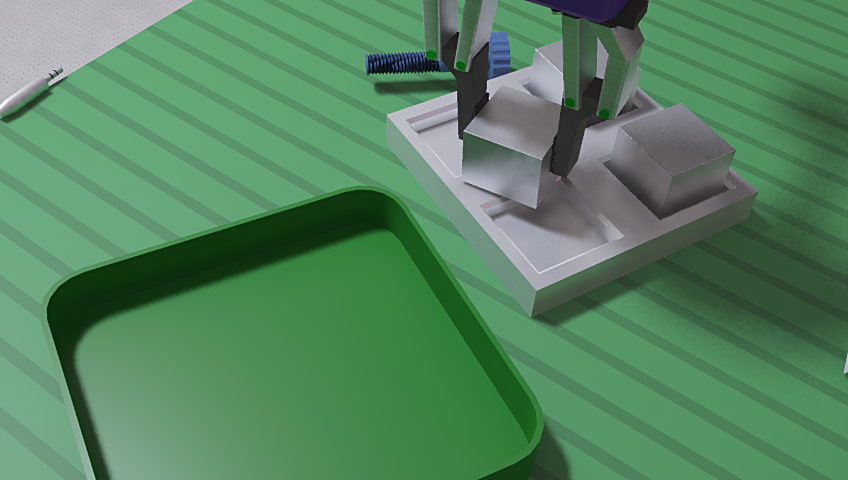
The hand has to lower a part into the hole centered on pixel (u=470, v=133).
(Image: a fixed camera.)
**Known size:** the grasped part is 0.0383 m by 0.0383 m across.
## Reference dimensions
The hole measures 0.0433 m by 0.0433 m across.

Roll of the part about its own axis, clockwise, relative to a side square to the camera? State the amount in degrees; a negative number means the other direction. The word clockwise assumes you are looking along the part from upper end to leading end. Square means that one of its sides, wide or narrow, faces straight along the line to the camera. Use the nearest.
+22

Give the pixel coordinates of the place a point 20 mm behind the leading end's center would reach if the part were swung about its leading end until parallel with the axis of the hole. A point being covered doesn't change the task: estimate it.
(521, 137)

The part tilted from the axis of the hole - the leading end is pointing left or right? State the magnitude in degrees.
3° right

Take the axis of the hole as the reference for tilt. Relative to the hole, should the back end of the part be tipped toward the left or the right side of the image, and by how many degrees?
Toward the right side, 3 degrees

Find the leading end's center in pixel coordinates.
(516, 170)

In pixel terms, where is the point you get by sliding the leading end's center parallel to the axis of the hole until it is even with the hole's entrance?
(515, 174)

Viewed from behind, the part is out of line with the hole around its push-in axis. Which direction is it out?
Counterclockwise

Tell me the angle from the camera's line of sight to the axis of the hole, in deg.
50

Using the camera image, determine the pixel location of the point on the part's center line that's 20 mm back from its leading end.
(519, 137)

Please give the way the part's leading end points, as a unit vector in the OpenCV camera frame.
[0.00, 0.68, 0.73]

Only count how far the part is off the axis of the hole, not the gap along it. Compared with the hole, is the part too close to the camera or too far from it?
Too close

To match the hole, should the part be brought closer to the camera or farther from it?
Farther
